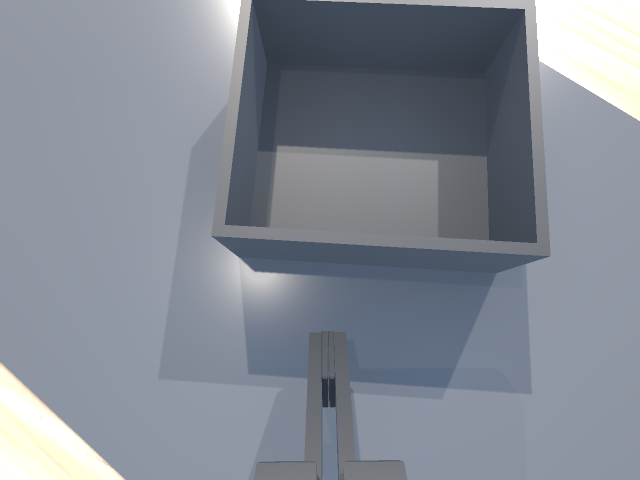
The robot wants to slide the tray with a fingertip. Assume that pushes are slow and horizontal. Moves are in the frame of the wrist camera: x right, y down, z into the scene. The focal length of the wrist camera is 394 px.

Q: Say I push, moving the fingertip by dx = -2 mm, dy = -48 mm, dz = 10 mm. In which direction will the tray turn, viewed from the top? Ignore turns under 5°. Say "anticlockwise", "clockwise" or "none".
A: clockwise
